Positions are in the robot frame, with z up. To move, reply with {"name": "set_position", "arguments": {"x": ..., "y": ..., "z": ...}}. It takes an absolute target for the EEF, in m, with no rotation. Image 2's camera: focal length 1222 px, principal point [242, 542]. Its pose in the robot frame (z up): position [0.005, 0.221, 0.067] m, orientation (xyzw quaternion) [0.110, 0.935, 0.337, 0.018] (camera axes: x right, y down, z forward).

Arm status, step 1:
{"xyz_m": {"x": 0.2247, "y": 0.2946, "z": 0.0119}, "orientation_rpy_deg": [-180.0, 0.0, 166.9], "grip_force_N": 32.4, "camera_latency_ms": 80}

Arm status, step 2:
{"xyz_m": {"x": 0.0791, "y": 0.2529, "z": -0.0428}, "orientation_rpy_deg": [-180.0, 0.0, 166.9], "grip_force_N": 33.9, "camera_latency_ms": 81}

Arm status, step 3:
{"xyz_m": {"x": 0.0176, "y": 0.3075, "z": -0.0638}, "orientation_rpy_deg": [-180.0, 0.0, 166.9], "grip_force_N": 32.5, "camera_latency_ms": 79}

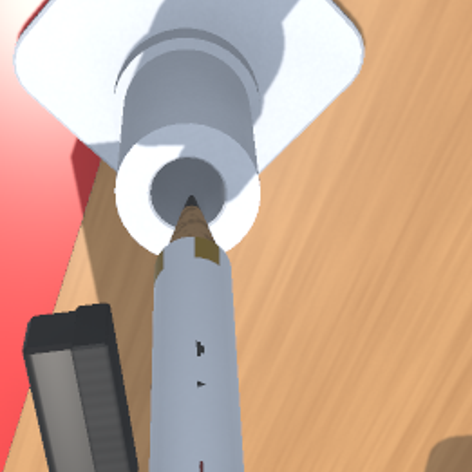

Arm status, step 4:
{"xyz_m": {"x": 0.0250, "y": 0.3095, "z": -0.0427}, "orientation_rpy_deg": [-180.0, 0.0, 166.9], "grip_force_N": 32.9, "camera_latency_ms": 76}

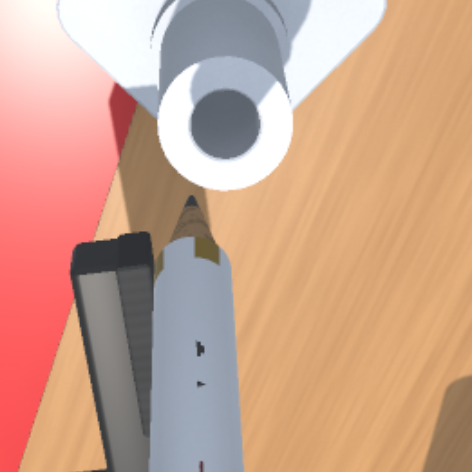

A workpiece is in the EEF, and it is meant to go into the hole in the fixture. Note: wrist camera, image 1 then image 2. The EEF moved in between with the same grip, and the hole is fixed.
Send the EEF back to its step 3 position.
{"name": "set_position", "arguments": {"x": 0.0176, "y": 0.3075, "z": -0.0638}}
